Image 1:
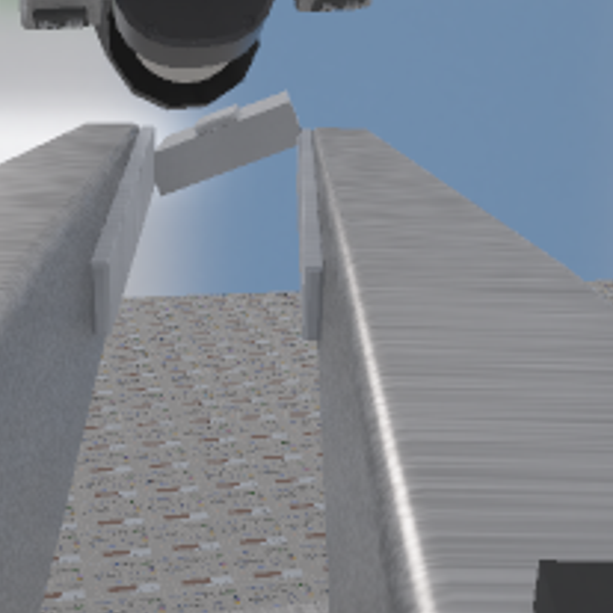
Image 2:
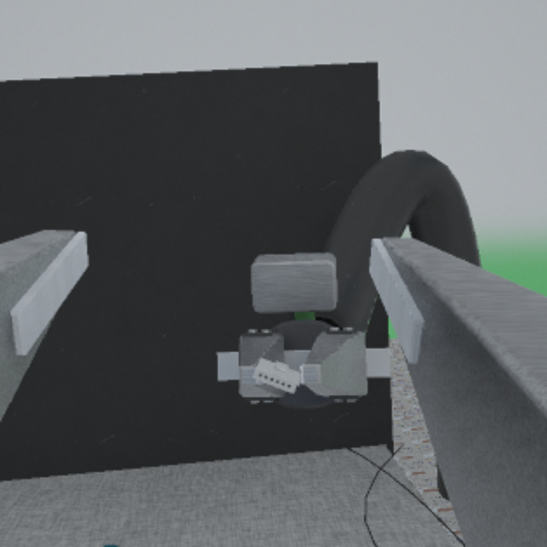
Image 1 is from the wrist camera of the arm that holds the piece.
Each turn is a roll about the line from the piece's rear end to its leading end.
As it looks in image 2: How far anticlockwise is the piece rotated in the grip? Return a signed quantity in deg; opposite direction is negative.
-22
